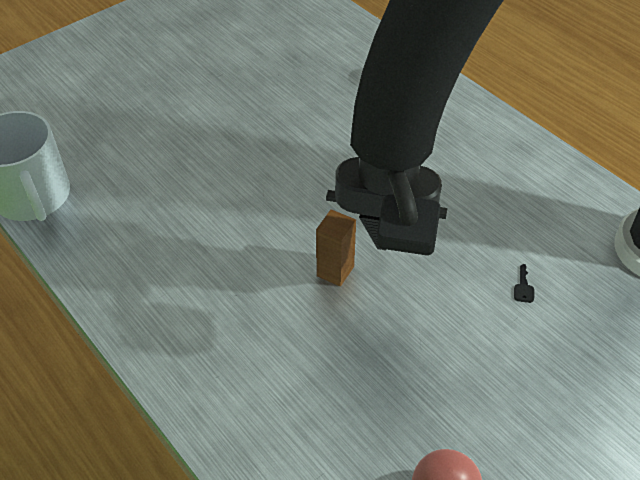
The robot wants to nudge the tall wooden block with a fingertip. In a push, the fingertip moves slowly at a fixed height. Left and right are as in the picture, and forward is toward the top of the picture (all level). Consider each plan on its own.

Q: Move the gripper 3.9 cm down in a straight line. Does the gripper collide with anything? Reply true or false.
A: false

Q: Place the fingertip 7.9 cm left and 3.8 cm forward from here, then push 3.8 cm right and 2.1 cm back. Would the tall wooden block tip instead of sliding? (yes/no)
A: yes

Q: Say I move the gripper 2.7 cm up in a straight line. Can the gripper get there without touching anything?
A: Yes.
